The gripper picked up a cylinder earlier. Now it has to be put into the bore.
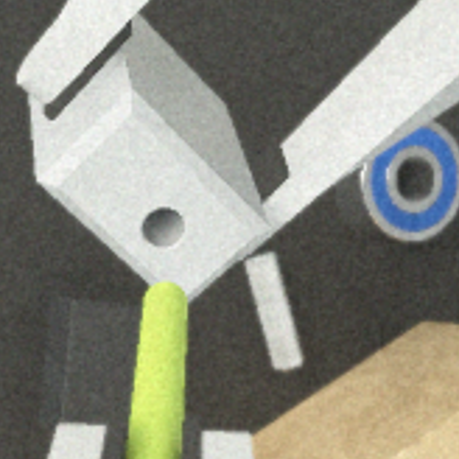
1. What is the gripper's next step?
Tilt the cylinder's rear end 6 degrees right and 9 degrees away from the camera, pivoting on its tip. Move the cylinder 2 mm right and 1 mm towards the camera. Then guide it straight in.
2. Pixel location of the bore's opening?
(164, 229)
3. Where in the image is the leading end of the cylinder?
(166, 300)
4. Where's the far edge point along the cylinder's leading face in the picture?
(169, 316)
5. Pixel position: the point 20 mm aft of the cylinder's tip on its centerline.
(161, 358)
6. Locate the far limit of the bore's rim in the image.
(168, 248)
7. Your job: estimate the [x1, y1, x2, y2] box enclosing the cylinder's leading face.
[149, 284, 182, 316]
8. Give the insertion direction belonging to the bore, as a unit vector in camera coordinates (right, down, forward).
[-0.09, -0.62, 0.78]
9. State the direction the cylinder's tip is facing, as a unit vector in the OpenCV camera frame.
[0.04, -0.51, 0.86]
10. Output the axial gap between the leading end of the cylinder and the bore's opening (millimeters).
20
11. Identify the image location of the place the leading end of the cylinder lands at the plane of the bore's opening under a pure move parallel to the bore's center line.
(151, 236)
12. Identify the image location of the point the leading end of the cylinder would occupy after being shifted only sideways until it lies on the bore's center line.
(179, 292)
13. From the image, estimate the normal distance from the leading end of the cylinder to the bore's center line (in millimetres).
2
